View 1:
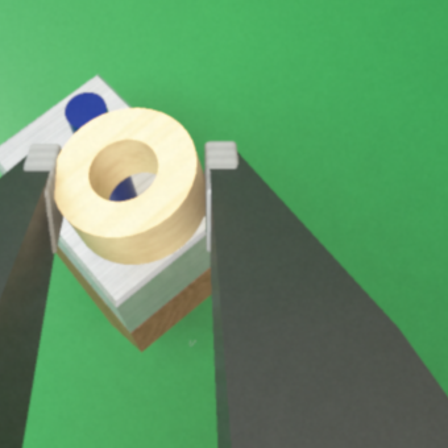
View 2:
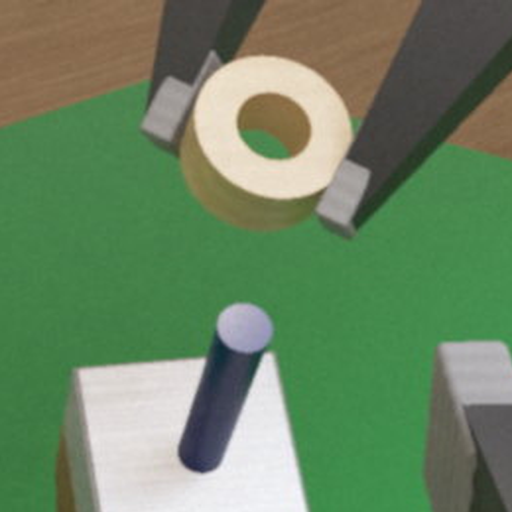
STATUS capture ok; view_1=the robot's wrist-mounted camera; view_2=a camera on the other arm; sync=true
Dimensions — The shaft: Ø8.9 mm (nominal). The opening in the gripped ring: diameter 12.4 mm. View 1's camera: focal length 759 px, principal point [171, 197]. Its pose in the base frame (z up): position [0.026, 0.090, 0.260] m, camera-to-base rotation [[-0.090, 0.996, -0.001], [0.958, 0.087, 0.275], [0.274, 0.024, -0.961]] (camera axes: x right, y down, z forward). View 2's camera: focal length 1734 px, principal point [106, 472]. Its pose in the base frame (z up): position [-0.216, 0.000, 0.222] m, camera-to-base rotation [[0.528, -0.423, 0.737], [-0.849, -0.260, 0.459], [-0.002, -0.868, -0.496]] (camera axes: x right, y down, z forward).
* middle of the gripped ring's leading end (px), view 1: [140, 201]
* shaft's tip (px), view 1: [85, 109]
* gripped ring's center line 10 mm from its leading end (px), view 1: [125, 174]
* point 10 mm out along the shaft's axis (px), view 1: [74, 81]
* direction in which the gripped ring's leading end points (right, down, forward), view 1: [0.22, 0.47, 0.85]
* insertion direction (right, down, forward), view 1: [0.12, 0.44, 0.89]
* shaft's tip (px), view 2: [245, 327]
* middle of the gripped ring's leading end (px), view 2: [255, 163]
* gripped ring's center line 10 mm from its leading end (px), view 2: [271, 131]
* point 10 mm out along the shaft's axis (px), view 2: [256, 295]
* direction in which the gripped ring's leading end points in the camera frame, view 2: [-0.17, 0.33, 0.93]
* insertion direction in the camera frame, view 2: [-0.10, 0.42, 0.90]
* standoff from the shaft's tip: 5.7 mm
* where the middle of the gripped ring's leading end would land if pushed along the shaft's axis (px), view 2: [249, 183]
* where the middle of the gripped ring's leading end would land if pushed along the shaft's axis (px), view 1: [144, 215]

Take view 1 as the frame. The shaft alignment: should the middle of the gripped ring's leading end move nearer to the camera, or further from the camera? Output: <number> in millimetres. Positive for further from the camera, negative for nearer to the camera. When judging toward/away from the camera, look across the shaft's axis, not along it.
27.5

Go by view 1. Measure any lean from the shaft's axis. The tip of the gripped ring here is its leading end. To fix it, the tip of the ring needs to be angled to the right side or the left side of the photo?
It needs to be angled to the left side.

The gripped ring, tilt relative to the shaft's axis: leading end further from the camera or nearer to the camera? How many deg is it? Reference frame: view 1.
4 degrees nearer

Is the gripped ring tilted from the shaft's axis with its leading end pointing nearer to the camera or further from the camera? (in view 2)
further

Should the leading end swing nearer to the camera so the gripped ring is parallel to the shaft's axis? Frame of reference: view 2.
yes
